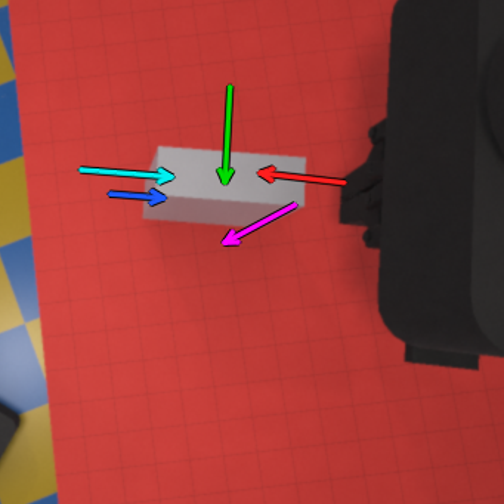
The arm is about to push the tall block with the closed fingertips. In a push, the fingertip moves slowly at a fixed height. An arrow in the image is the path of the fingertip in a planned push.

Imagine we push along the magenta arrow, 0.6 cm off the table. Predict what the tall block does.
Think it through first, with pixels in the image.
The push goes from (294, 205) to (225, 242).
In the image, it goes mostly left.
The center of mass is at (214, 191). Projected to the push's height, it's at (204, 201).
The push's line passes below the center of mass.
Pushing left, below the center of mass, turns it clockwise.
Answer: It slides, and turns clockwise by about 20° (seen from above).
